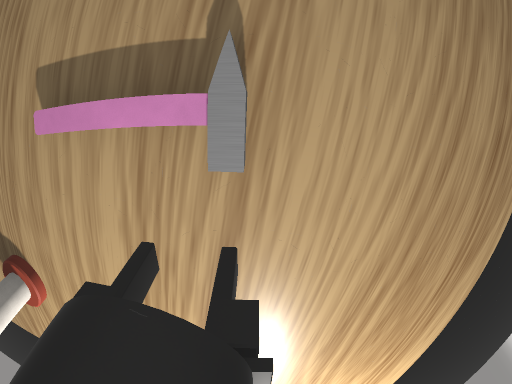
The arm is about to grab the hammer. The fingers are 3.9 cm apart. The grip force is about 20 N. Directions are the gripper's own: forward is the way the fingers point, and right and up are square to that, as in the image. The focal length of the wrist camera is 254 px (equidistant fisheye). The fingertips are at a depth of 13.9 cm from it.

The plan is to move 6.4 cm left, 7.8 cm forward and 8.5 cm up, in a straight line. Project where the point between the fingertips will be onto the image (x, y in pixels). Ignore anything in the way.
[132, 106]

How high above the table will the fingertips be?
1.0 cm

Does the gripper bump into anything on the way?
Yes.
